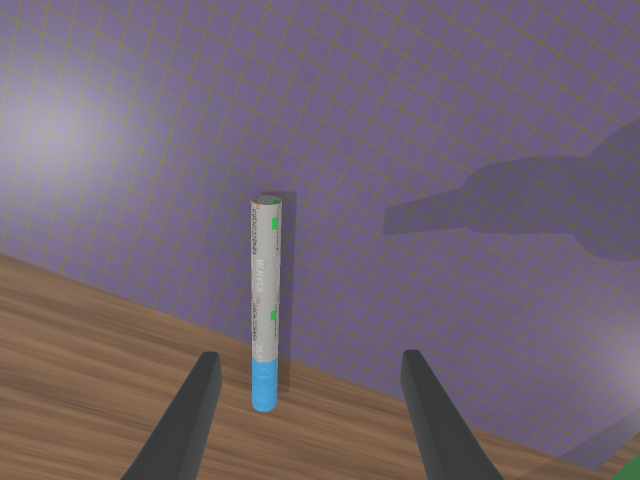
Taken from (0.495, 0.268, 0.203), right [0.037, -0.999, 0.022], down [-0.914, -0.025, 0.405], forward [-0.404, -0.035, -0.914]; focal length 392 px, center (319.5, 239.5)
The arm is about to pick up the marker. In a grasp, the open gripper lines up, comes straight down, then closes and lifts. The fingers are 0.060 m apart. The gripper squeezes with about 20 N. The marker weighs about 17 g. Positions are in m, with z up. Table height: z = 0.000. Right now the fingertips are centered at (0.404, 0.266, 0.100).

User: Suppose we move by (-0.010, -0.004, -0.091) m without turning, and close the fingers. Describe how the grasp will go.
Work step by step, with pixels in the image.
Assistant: Open fingertips: (264, 266) and (372, 265)
Their height above the table: 0.009 m
Way in: a finger hits the marker at (263, 280).
Answer: A finger hits the marker on the way in.

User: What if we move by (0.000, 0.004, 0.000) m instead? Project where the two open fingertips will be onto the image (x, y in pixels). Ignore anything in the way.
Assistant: (210, 367) and (390, 365)

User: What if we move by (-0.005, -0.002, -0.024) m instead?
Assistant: (239, 335) and (392, 334)

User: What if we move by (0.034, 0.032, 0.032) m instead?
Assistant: (30, 348) and (306, 345)

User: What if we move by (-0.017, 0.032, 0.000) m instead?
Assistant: (129, 404) and (303, 402)
